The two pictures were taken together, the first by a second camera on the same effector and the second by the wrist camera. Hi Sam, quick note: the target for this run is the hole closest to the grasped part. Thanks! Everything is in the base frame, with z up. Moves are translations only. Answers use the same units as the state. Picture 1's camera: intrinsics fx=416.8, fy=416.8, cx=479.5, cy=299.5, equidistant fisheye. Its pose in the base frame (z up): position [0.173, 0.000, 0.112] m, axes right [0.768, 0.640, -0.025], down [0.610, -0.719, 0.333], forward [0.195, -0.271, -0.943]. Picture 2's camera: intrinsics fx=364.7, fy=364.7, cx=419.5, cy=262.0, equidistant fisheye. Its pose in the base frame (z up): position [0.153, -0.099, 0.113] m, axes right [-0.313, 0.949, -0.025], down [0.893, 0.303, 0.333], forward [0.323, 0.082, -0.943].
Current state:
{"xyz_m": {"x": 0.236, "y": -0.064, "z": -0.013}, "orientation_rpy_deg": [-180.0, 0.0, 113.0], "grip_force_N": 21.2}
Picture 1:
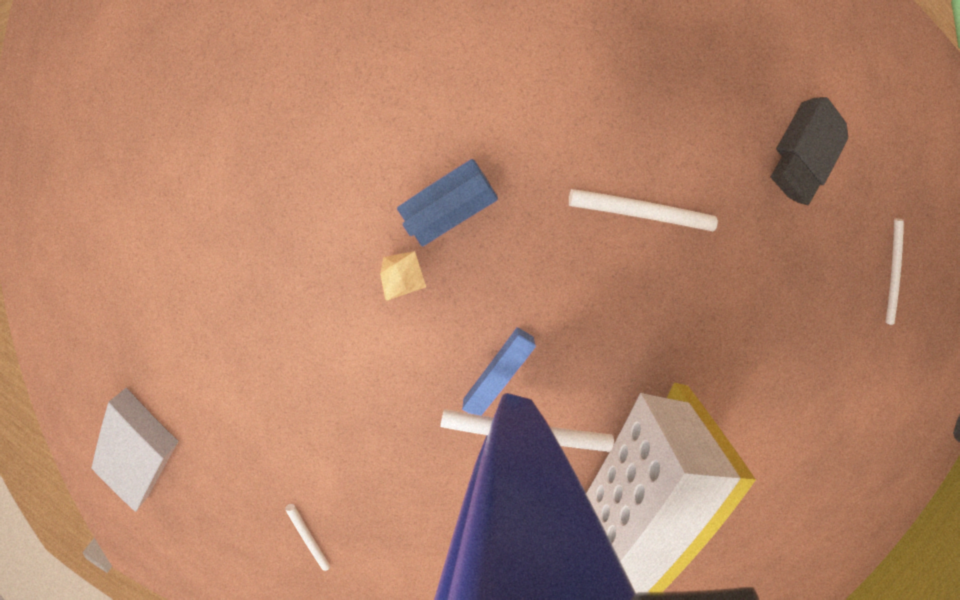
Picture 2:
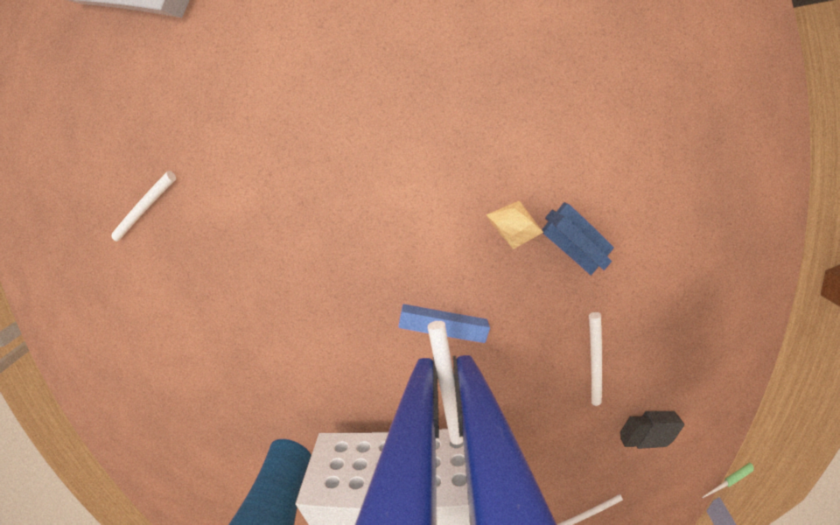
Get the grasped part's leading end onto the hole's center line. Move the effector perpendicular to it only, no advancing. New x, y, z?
{"x": 0.236, "y": -0.064, "z": -0.012}
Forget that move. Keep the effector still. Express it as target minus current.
{"x": 0.000, "y": 0.000, "z": 0.000}
